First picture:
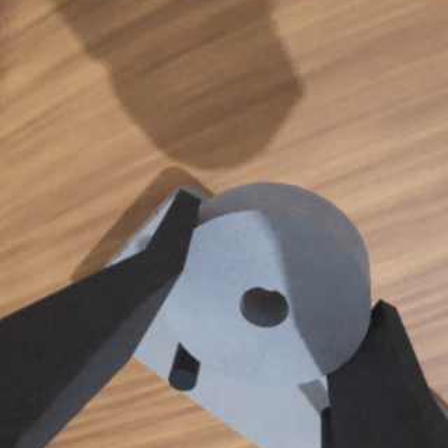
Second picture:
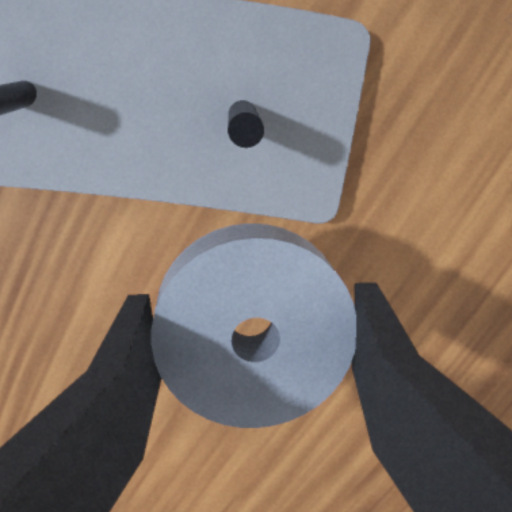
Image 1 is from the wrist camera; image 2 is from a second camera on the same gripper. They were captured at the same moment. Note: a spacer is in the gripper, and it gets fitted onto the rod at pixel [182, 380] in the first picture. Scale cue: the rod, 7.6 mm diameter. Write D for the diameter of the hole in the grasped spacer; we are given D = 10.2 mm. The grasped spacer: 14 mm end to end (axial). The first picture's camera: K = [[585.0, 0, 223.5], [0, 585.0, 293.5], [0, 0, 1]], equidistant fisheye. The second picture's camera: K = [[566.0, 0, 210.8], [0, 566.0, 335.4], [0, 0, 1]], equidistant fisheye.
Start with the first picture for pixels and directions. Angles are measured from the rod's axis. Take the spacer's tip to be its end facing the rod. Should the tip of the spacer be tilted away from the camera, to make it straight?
Yes
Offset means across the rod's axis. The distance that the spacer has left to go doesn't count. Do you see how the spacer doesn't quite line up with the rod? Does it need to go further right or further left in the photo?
It needs to go further left.
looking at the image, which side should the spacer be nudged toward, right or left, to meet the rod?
left
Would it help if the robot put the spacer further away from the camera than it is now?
Yes
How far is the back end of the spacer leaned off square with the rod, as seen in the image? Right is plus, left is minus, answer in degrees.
-4°
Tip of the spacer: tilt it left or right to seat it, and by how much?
Left by 4°
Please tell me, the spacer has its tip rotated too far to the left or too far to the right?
Too far to the right.
